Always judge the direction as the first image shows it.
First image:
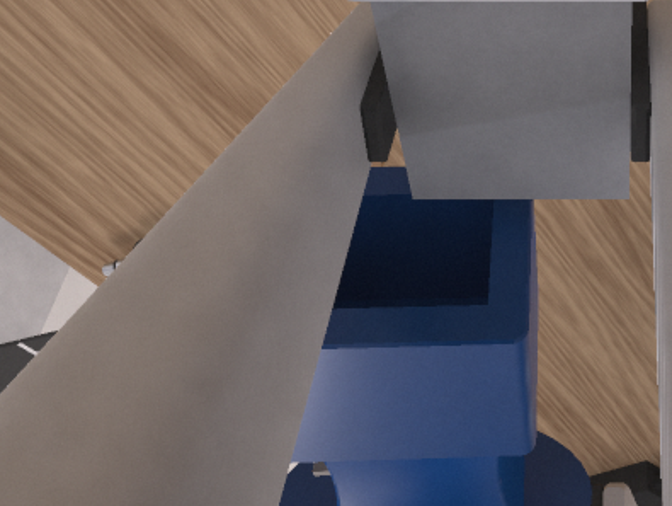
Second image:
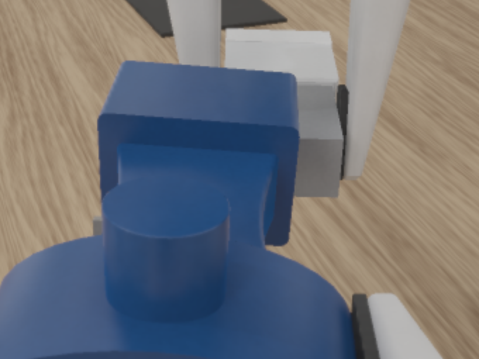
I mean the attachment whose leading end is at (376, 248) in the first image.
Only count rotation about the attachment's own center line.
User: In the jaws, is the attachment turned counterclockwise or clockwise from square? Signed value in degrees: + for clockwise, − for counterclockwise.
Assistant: -4
